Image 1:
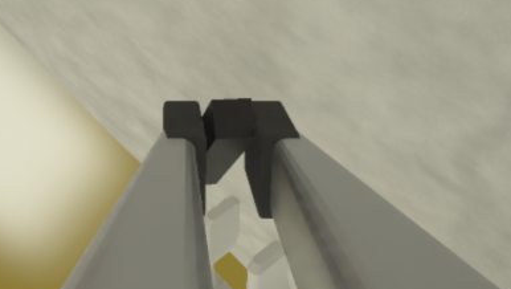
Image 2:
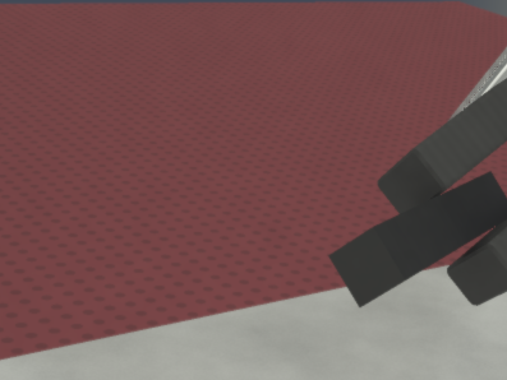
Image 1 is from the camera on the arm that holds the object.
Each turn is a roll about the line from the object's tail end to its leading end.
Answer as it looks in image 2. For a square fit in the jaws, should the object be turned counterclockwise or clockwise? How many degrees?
counterclockwise, 5 deg
